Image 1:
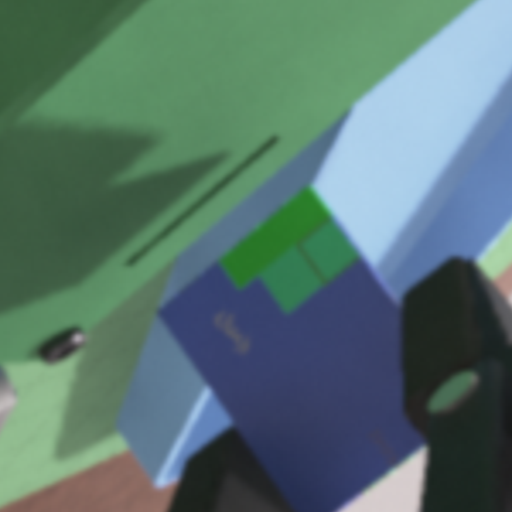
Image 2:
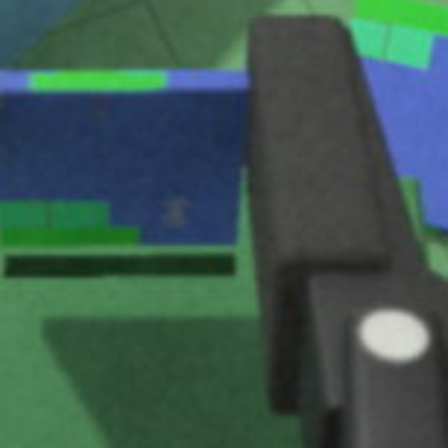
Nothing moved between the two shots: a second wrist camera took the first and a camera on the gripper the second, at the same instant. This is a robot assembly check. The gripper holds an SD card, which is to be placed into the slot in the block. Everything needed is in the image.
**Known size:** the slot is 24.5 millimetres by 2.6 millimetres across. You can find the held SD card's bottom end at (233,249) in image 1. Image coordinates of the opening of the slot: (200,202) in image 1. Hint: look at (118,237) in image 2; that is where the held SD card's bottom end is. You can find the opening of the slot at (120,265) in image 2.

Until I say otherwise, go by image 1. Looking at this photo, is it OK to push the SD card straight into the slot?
Yes. It's lined up and straight, so slide it straight in.
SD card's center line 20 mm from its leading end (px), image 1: (332,386)
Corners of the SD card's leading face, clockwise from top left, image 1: (155,311), (307,183), (313,185), (163,311)
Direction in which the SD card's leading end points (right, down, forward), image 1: [-0.59, -0.80, 0.16]
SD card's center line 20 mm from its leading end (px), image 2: (115,144)
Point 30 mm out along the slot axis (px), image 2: (114,128)
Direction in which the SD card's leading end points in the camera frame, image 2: [0.02, 0.63, 0.78]
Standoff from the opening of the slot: 7 mm
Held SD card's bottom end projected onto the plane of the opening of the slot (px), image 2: (120,266)
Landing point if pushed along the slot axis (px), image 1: (200,202)
